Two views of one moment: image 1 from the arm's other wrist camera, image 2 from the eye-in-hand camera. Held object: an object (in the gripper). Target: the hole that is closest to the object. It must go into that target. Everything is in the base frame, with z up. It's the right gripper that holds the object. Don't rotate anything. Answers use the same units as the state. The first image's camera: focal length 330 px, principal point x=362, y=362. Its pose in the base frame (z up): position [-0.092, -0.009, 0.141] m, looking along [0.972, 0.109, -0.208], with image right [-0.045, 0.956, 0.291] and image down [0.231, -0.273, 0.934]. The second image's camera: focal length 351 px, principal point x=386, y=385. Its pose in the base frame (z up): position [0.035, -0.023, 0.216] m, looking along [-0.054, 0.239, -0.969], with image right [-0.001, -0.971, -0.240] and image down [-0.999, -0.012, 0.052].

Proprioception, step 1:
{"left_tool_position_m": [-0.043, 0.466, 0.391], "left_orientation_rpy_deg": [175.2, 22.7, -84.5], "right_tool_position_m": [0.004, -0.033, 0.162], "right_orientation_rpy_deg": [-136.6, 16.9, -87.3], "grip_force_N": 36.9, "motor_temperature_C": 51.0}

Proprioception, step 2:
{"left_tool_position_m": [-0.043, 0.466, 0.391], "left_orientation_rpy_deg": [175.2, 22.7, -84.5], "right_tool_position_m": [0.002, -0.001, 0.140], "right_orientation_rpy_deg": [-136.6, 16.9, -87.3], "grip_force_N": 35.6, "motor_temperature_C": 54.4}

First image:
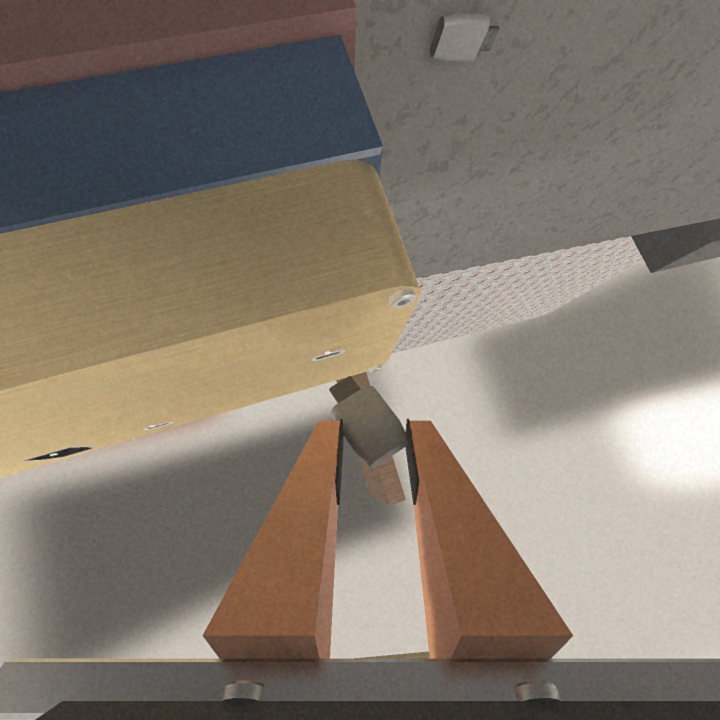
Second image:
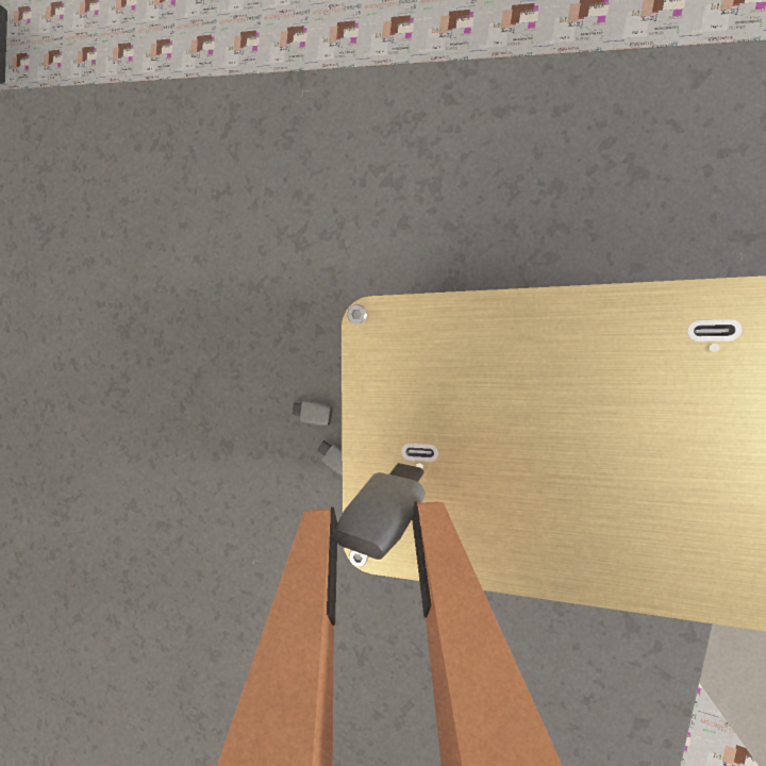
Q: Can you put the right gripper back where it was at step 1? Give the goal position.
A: [0.004, -0.033, 0.162]

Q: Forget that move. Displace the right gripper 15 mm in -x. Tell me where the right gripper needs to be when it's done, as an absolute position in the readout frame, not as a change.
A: [-0.013, -0.001, 0.140]

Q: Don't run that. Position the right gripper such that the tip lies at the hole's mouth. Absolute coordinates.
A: [0.004, -0.002, 0.130]
